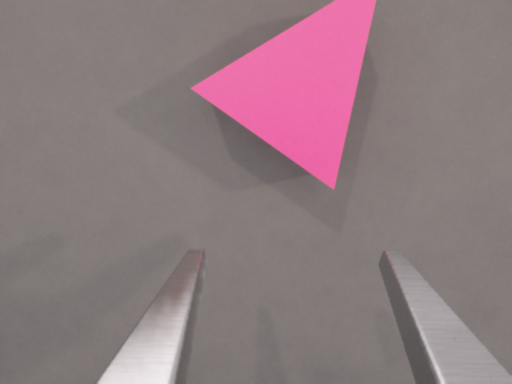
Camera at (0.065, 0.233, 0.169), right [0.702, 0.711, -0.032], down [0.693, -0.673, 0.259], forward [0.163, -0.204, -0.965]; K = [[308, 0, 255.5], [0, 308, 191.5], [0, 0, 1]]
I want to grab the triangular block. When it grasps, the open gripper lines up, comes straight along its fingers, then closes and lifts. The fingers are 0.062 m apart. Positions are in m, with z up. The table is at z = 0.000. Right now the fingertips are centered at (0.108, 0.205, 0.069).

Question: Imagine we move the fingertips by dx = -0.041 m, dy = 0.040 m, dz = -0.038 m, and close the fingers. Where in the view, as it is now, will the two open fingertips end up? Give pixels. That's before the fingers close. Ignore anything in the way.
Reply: (215, 93) and (360, 92)

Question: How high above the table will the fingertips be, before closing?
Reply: 0.031 m

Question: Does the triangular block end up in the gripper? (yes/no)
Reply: no

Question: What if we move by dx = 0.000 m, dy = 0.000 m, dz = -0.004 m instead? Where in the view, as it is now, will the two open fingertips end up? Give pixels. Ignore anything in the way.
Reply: (207, 250) and (376, 252)

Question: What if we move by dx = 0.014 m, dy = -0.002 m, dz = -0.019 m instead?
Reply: (235, 260) and (383, 261)

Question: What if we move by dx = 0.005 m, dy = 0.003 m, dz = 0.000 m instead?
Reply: (221, 260) and (396, 262)

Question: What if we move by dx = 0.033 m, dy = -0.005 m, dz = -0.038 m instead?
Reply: (260, 270) and (386, 271)
